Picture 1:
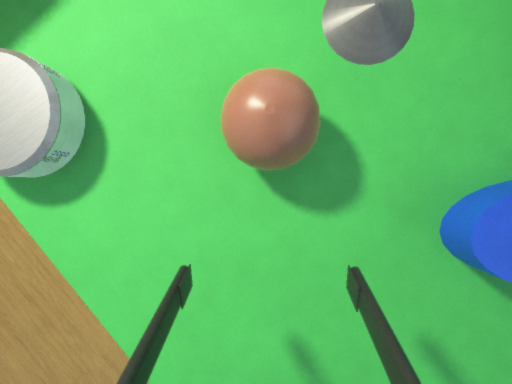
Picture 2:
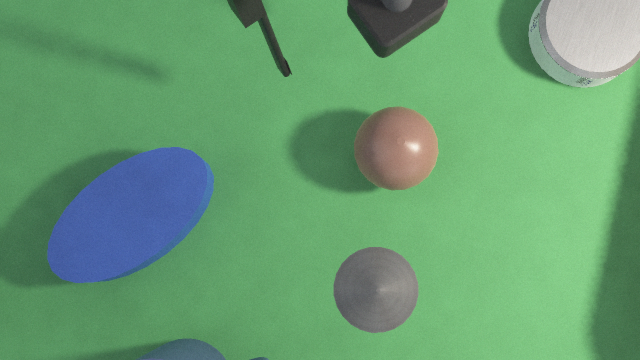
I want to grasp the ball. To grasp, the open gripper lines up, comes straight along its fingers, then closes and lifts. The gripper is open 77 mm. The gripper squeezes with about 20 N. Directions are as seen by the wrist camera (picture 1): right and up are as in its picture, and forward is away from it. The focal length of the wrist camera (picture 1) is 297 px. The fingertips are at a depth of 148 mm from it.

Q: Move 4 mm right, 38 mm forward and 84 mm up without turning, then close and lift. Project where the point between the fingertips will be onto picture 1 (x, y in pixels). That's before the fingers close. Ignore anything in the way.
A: (271, 123)

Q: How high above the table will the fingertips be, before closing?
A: 35 mm

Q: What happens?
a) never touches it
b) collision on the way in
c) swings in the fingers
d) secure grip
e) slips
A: d

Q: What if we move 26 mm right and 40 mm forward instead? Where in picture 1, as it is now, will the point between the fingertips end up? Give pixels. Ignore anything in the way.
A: (307, 257)

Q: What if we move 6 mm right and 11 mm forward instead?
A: (278, 269)
